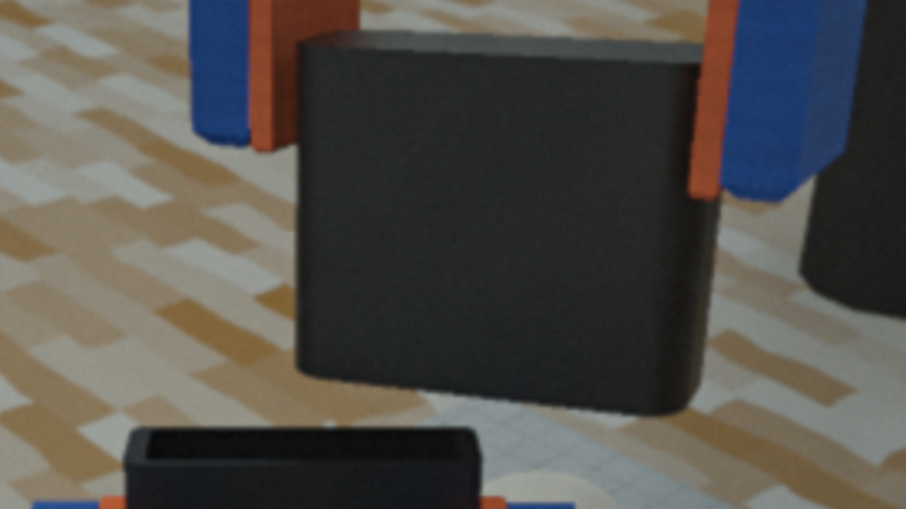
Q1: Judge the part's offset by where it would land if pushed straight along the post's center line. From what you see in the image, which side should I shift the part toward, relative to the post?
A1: The left
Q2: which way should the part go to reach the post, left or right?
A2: left
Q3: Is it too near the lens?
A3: No
